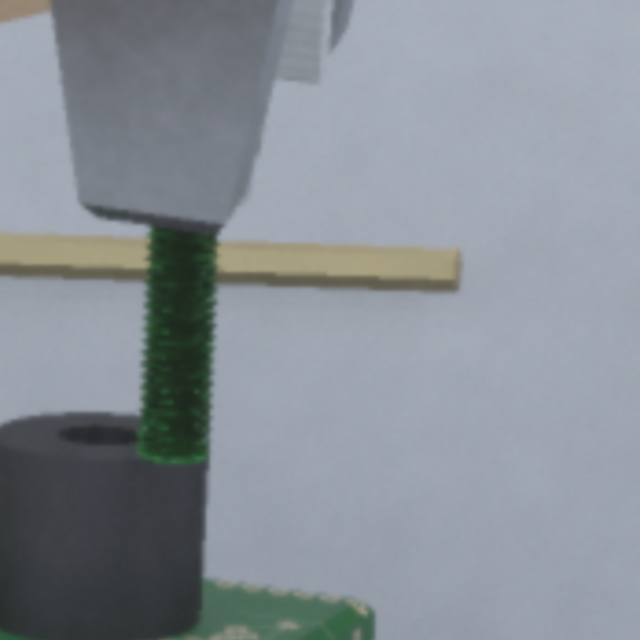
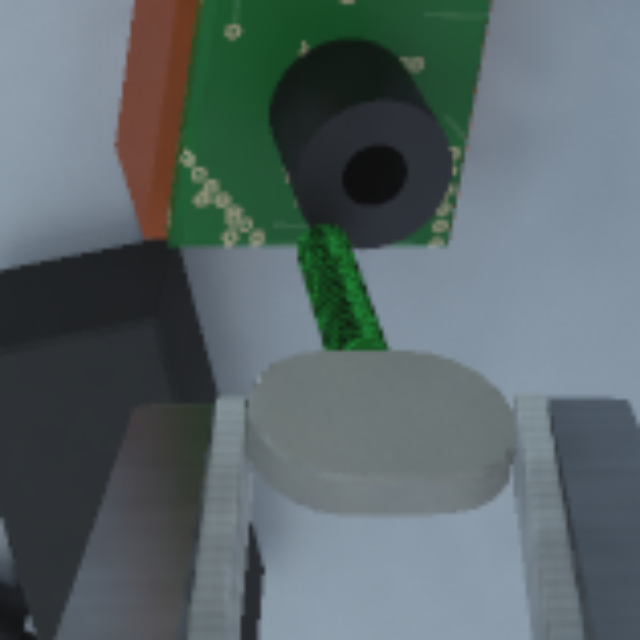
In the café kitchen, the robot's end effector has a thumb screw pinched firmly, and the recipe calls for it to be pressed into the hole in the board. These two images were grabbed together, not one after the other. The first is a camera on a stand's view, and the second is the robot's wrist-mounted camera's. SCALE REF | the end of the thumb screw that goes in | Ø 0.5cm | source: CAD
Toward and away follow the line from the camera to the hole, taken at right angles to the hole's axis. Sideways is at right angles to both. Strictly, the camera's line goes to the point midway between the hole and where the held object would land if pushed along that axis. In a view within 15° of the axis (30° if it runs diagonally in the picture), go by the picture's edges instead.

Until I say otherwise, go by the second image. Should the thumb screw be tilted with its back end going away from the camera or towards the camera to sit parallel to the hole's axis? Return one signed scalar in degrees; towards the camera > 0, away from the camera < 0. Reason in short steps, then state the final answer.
If it were straight, the thumb screw would be seen about 35° from end-on
It's seen about 34° from end-on
Its back end leans 35 - 34 = 1° towards the camera, so its tip points away from the camera
=> -1
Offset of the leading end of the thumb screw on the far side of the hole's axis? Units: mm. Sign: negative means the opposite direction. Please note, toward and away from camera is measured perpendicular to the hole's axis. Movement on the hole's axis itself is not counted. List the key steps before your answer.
The second image: tip at (322, 247), hole at (374, 175)
The first image: tip at (173, 455), hole at (101, 435)
Let g be the gap along the axis, d the offset away from the second image's camera, and s the offset to the right in the second image
s ≈ -6.8 mm
In the second image it looks 3.4 mm out along the axis: 0.55 g + 0.83 d + 0.04 s = 3.4
In the first image it looks -1.2 mm out along the axis: 0.98 g + 0.02 d + 0.22 s = -1.2
Solving: g = 0.2 mm, d = 4.3 mm
=> 4.3
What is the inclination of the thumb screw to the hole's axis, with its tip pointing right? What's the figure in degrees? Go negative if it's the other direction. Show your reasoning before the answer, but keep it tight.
Tip at (322, 247)
30 mm back along its center line: (401, 487)
If it were straight, that would be at (413, 485)
The difference has a component of 11.0 px left
At about 14.28 px/mm, that's 11.0 / 14.28 = 0.8 mm
Its back end leans asin(0.8 / 30) = 2° that way, so its tip points right
=> 2
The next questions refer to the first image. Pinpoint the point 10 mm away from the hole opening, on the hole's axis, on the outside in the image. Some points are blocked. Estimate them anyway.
(108, 292)
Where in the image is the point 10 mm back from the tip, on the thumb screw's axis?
(180, 310)
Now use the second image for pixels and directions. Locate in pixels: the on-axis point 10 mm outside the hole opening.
(404, 237)
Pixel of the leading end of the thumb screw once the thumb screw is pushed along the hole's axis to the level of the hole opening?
(322, 246)
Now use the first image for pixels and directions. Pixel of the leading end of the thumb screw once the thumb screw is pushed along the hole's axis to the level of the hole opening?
(173, 458)
